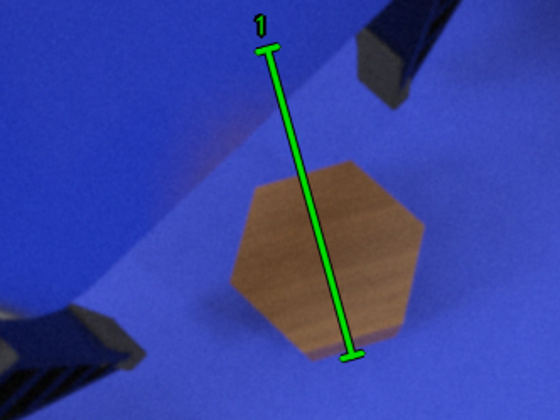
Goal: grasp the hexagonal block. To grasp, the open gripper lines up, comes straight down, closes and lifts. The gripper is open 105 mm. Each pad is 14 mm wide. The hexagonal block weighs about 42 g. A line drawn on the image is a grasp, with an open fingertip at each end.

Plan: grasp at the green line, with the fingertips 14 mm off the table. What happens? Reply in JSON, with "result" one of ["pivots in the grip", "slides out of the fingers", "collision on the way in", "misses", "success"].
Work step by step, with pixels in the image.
Open fingertips: (267, 49) and (352, 355)
Way in: clear.
The fingers overlap it by 18 mm from their tips.
Width at the pads: 48 mm
Once gripped, the pads press on it head-on.
Weight: about 42 g
Center of mass: (330, 267), 1 mm horizontally from the middle of where it's gripped
The pads can hold that.
Answer: {"result": "success"}
